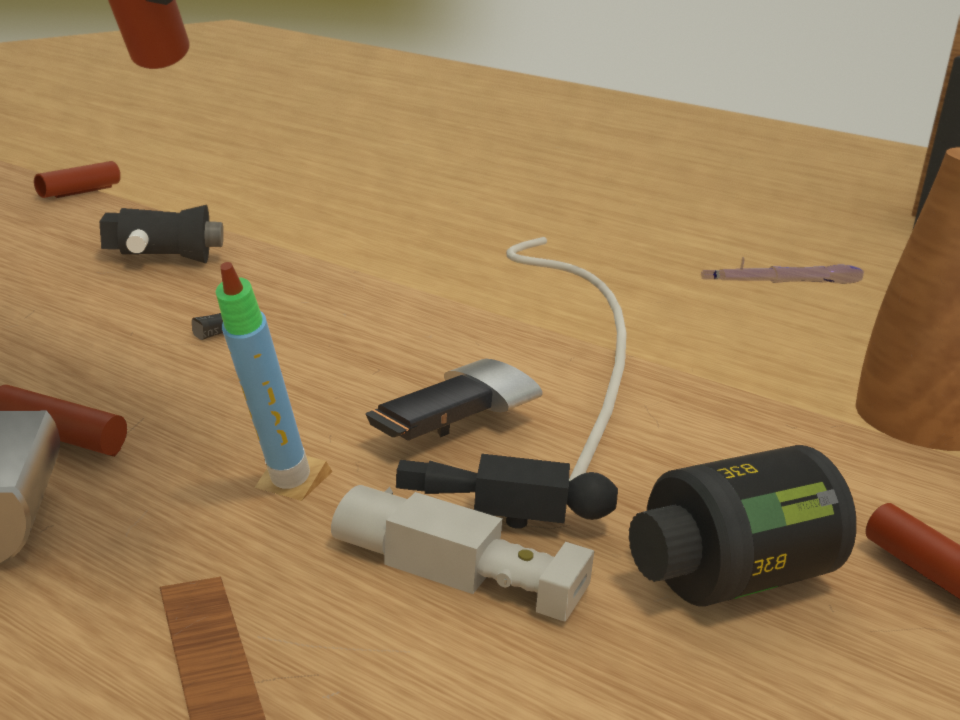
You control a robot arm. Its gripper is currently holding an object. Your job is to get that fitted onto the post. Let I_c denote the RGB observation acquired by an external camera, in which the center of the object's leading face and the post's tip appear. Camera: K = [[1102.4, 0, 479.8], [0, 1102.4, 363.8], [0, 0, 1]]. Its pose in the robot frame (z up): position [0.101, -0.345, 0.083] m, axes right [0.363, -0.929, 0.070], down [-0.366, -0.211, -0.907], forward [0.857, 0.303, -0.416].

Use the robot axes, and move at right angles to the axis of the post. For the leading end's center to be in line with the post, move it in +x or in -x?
+x
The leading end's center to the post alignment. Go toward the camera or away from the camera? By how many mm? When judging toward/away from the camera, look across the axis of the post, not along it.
away, 4.0 mm
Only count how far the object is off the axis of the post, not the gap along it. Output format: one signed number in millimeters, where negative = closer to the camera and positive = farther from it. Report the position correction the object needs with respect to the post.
4.0
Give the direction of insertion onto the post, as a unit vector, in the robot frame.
[0.38, 0.00, -0.93]
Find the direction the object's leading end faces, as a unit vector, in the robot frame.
[0.53, 0.10, -0.84]
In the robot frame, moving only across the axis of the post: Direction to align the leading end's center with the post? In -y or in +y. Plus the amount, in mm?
+y, 2.7 mm
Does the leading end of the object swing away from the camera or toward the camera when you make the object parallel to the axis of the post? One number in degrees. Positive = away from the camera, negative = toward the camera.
-11
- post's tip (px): (226, 265)
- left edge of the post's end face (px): (220, 267)
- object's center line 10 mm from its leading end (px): (147, 15)
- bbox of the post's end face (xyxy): [220, 262, 232, 269]
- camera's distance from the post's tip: 32.4 cm
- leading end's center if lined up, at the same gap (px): (157, 41)
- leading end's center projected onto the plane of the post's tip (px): (229, 274)
